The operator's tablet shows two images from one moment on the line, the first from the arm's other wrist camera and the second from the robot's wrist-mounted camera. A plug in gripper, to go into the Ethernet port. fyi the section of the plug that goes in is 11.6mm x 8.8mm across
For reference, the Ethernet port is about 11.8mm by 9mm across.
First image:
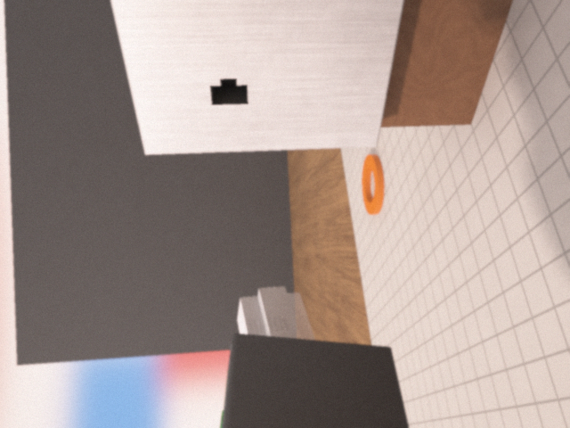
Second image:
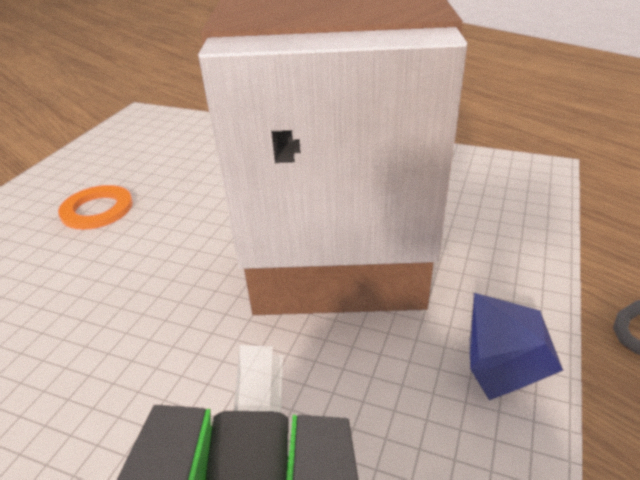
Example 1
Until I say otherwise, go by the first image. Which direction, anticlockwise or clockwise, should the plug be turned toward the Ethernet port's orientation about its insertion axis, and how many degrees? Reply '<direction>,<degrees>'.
anticlockwise,8
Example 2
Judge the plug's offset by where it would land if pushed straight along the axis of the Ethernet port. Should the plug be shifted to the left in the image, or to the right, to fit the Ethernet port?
It should be shifted to the left.
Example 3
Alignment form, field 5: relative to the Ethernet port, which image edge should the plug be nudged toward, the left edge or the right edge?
Left edge
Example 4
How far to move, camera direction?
1.6 mm toward the camera.
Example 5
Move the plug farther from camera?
No
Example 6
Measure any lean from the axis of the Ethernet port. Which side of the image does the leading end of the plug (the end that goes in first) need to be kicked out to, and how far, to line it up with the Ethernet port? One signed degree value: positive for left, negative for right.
-8°
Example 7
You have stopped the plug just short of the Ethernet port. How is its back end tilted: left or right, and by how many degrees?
Right, 8°
